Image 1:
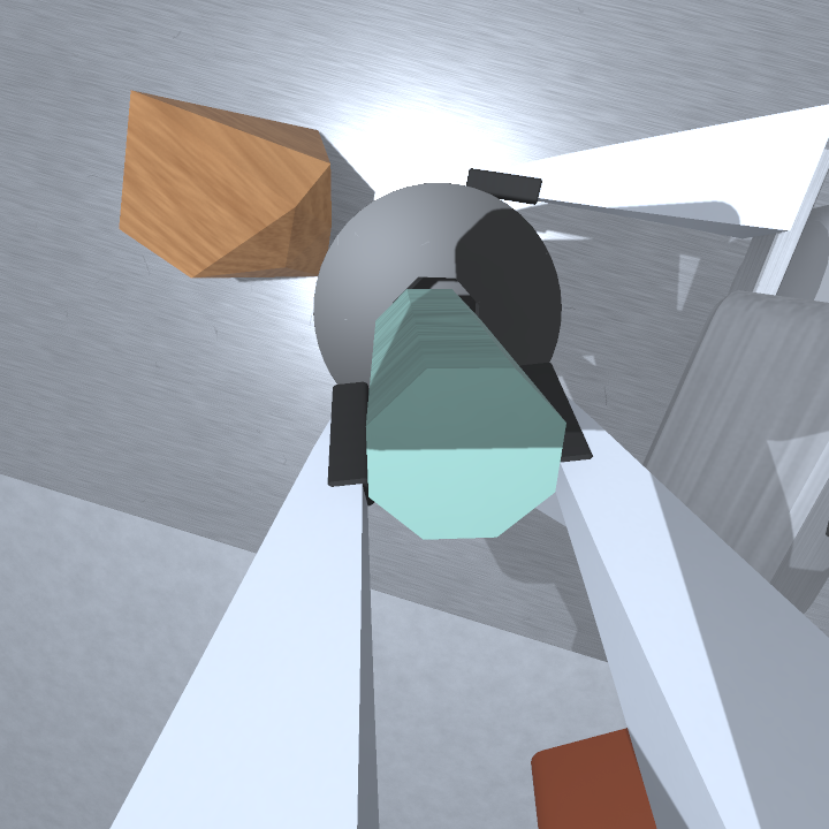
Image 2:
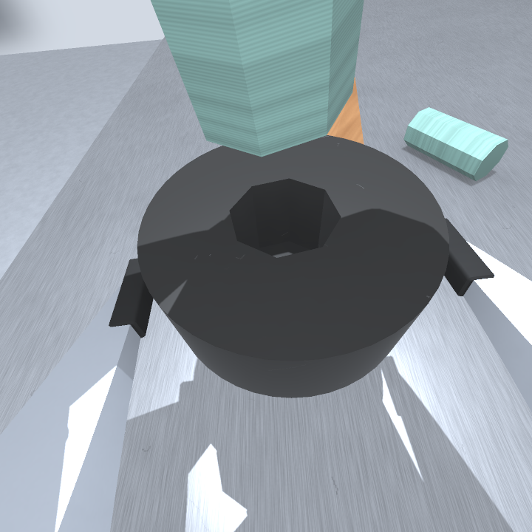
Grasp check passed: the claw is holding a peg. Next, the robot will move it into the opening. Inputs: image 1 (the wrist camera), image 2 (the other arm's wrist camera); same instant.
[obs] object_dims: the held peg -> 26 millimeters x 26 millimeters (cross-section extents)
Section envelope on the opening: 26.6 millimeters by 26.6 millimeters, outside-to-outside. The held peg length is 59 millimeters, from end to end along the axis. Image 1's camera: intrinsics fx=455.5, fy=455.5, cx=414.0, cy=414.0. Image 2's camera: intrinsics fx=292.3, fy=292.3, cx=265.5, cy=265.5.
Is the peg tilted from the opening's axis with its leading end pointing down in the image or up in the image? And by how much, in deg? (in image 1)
7.4 degrees up
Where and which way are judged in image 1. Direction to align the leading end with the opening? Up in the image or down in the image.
up
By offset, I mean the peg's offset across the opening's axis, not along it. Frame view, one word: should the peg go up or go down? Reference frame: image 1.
up
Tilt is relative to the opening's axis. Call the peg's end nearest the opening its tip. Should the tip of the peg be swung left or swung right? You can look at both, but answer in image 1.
It should be swung right.
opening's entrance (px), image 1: (434, 322)
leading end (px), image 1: (428, 342)
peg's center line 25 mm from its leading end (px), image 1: (438, 375)
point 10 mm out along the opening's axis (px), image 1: (433, 325)
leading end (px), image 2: (270, 98)
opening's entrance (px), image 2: (283, 213)
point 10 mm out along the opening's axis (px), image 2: (283, 181)
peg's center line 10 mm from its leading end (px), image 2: (261, 33)
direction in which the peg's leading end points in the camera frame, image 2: [0.14, 0.44, 0.89]
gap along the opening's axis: 28.4 mm
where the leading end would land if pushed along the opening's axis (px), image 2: (275, 214)
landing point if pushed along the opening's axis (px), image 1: (433, 329)
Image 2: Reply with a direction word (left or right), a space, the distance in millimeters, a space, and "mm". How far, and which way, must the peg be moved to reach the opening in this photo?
right 2.0 mm
